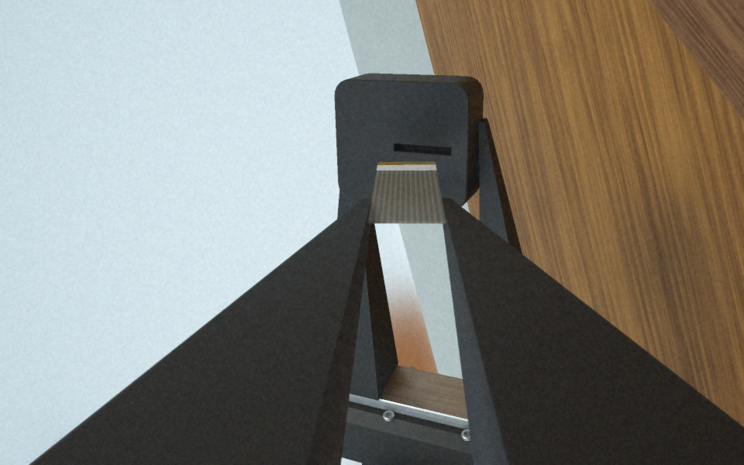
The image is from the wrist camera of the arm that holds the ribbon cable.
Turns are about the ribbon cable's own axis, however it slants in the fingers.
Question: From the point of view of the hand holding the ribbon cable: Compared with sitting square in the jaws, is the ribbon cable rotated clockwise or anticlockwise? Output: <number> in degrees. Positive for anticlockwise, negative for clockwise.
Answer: 0
